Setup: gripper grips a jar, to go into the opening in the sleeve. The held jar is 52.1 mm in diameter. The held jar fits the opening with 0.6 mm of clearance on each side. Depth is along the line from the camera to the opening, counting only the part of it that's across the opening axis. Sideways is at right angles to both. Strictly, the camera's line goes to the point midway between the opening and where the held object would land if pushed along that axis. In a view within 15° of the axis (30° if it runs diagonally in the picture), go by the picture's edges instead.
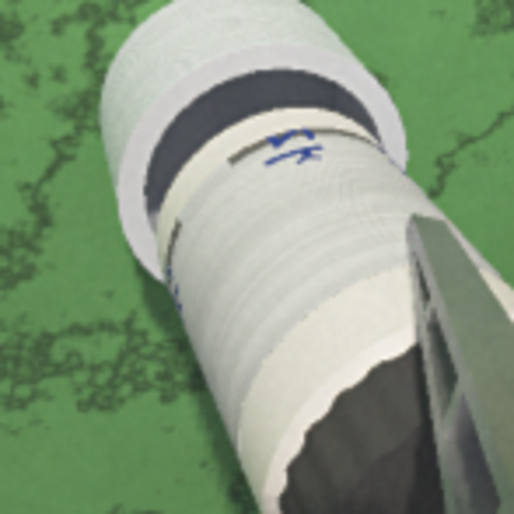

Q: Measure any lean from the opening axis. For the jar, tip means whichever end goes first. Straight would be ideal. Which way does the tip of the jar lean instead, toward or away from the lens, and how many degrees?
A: Toward the lens, 3°
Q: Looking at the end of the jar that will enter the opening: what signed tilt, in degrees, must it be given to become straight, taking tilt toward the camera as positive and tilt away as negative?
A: -3°
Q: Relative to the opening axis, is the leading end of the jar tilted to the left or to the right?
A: Left
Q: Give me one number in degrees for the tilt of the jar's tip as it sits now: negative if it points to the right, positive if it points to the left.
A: +4°
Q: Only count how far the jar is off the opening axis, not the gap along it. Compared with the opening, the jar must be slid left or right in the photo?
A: Right
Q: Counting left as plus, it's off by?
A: 1.6 mm
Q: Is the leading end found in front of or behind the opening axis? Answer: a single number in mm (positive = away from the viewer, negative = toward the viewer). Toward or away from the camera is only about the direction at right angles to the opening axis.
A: 3.1
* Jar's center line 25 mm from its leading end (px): (321, 286)
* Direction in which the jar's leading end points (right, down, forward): [-0.35, -0.40, 0.85]
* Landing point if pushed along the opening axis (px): (266, 196)
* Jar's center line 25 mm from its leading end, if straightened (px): (310, 285)
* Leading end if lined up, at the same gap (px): (277, 201)
